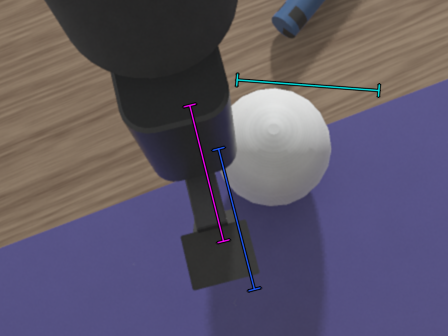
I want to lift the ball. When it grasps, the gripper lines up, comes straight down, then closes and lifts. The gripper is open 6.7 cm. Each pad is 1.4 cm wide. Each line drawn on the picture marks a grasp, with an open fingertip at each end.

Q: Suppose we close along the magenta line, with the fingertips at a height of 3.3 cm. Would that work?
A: No
